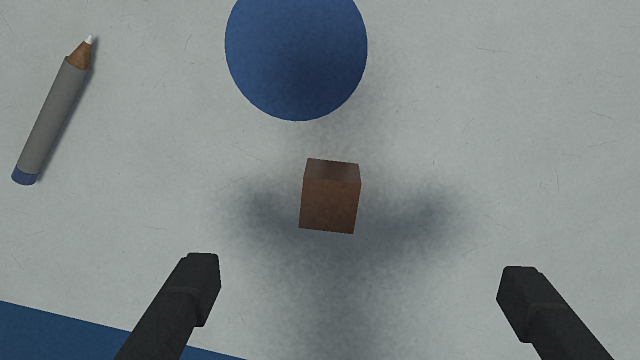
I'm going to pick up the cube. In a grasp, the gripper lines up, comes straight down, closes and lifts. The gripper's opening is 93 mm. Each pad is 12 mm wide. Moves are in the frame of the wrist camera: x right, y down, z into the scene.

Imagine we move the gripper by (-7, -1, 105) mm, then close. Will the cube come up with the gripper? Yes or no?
No

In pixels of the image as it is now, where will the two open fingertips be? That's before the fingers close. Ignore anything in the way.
(254, 228) and (405, 234)

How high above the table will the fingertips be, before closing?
18 mm

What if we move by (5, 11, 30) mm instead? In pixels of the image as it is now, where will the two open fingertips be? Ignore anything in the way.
(251, 280) and (476, 290)

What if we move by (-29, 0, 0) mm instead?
(135, 271) and (411, 283)

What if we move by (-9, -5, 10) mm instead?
(204, 250) and (461, 261)

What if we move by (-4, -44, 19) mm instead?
(223, 147) and (464, 155)
